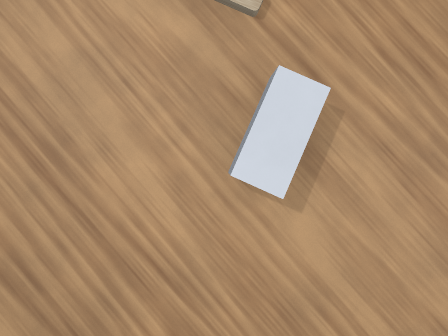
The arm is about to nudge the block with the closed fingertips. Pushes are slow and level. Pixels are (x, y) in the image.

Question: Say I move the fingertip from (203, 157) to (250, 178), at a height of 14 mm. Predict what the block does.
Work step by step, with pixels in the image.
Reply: In the image, it goes mostly right.
The center of mass is at (276, 132).
The push's line passes below the center of mass.
Pushing right, below the center of mass, turns it counterclockwise.
Answer: It slides, and turns counterclockwise by about 25° (seen from above).
